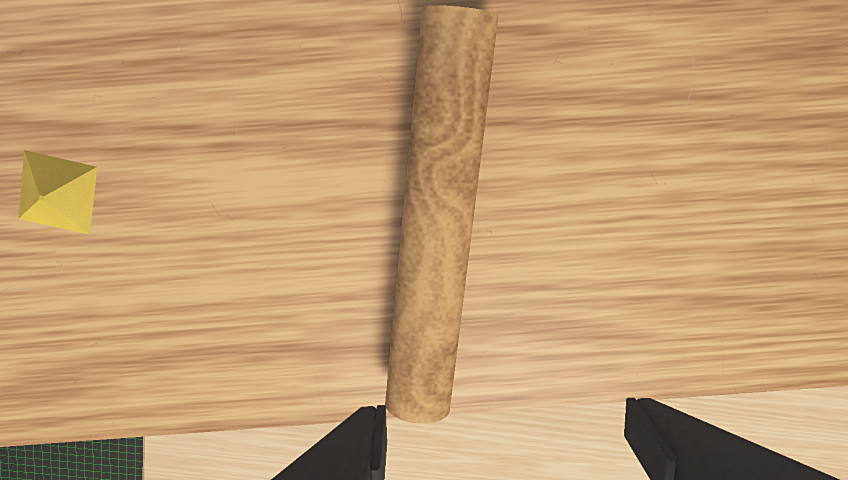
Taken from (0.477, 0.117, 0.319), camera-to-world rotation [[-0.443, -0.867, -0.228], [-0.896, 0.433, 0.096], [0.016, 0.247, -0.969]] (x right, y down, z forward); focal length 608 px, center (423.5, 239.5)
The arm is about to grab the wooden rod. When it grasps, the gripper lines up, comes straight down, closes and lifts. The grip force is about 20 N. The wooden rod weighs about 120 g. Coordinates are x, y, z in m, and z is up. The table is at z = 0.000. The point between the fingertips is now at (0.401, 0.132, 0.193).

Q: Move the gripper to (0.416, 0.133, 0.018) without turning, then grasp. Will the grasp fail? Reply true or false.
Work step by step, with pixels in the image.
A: Open fingertips: (386, 211) and (494, 208)
Their height above the table: 0.018 m
Way in: clear.
The fingers overlap it by 0.018 m from their tips.
Width at the pads: 0.036 m
Once gripped, the pads press on it about 10° from head-on.
Weight: about 120 g
Center of mass: (437, 224), 0.007 m horizontally from the middle of where it's gripped
The pads can hold that.
Answer: false
